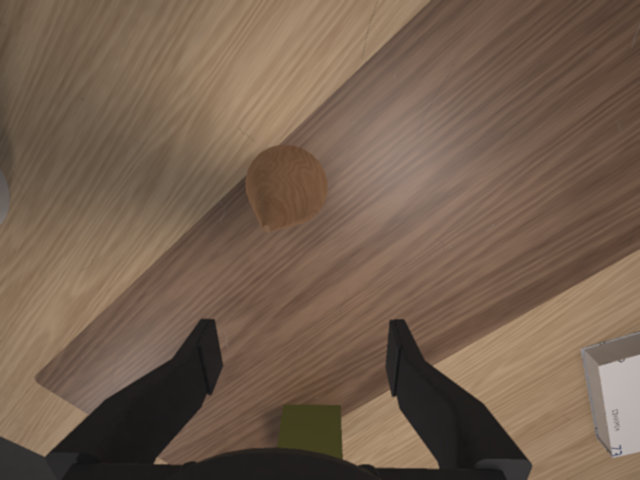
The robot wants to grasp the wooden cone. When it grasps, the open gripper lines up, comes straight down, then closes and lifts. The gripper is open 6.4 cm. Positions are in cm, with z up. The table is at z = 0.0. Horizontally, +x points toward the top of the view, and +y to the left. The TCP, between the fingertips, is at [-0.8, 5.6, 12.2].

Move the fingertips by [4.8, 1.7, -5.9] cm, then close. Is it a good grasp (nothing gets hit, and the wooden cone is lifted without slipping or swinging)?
No.
